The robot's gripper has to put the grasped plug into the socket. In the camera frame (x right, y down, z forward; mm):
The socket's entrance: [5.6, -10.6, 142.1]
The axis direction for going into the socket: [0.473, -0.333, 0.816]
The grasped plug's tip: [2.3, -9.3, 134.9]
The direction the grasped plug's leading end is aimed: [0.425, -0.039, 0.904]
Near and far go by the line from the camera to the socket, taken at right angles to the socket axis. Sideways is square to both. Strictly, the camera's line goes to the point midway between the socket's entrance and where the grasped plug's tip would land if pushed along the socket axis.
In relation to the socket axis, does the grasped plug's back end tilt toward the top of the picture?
Yes
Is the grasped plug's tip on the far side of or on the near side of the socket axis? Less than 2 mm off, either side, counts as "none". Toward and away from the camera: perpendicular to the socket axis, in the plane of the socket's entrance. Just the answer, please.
none
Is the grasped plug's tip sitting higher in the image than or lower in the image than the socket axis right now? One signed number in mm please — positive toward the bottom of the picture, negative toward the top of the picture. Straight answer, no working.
-1
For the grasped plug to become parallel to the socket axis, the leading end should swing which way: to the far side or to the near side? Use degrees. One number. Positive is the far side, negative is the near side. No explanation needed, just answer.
-12
